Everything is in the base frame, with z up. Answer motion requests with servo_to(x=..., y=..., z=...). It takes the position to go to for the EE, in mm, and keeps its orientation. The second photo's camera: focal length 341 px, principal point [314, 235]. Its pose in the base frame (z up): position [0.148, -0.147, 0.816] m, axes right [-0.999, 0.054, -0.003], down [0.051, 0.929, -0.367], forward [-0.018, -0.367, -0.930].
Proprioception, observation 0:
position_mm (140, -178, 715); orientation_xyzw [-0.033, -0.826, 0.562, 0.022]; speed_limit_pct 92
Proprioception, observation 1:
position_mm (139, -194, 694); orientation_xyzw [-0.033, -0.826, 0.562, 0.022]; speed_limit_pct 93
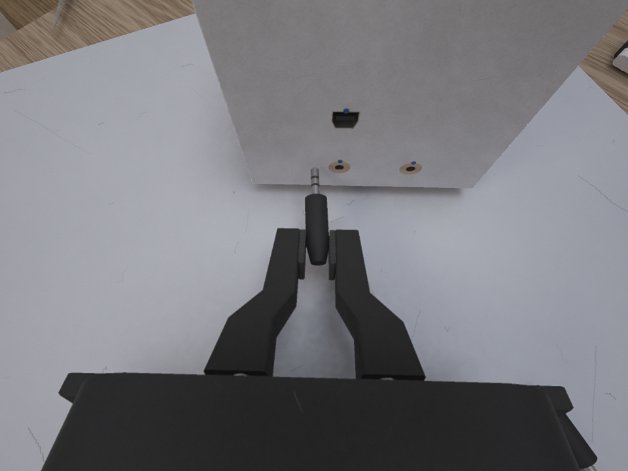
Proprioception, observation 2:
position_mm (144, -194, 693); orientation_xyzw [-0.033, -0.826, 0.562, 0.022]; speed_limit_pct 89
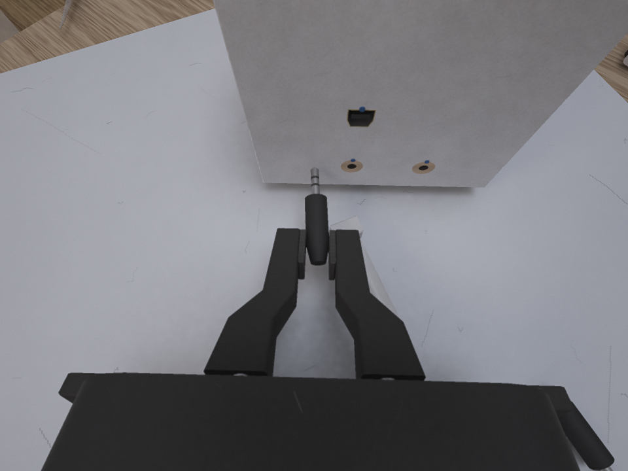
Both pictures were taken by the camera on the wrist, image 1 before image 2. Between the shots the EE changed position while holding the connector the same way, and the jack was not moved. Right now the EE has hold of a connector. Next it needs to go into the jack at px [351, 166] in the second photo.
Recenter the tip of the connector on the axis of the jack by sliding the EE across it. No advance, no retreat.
servo_to(x=128, y=-193, z=692)
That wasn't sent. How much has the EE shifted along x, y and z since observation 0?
(4, -16, -22)
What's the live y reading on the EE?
-194
